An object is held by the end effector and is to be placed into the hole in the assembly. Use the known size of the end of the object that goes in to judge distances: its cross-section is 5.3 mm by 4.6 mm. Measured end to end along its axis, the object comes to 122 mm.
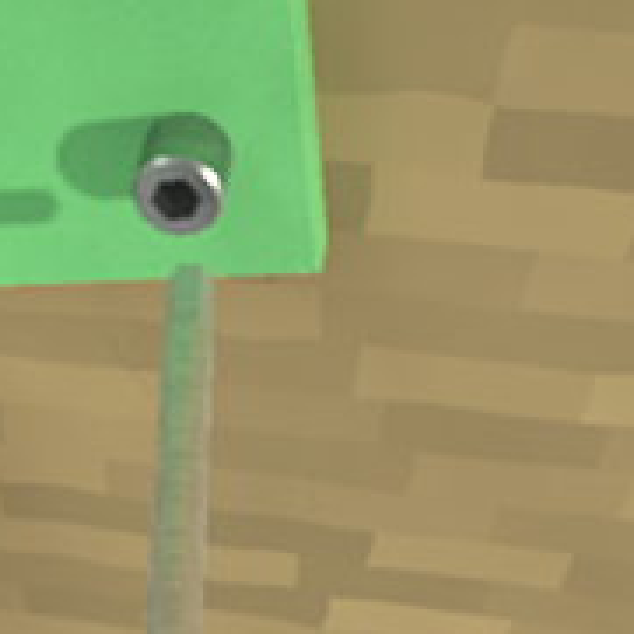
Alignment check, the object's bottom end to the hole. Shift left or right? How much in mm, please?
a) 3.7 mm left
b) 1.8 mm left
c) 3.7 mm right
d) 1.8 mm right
a

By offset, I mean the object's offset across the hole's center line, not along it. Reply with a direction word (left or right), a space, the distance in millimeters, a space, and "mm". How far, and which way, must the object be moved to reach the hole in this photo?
left 3.7 mm

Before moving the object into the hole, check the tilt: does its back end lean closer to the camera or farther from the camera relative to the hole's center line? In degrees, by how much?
7° closer

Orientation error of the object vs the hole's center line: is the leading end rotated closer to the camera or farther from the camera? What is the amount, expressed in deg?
7° farther

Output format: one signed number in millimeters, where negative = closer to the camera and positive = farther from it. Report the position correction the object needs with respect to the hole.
-3.8

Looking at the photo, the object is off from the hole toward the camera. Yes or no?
No

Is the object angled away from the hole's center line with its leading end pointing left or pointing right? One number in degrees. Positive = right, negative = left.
-7

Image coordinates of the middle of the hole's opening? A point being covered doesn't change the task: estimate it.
(176, 200)

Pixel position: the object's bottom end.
(190, 280)

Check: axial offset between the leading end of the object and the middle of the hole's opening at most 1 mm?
no

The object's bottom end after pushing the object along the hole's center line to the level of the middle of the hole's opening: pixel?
(201, 236)
